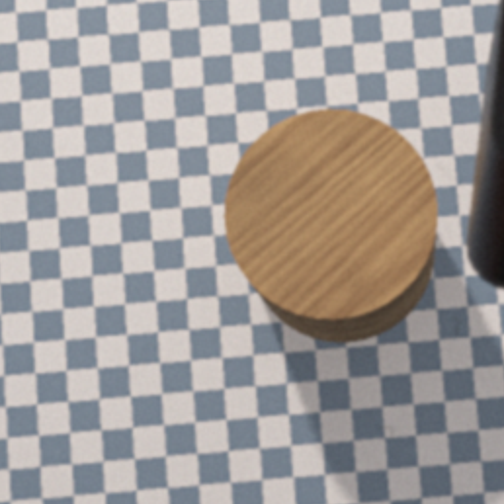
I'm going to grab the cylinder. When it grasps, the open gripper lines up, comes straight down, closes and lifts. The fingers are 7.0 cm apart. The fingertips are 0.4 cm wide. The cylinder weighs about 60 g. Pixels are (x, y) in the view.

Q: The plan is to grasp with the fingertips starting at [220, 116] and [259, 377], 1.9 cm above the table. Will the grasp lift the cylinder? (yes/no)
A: no
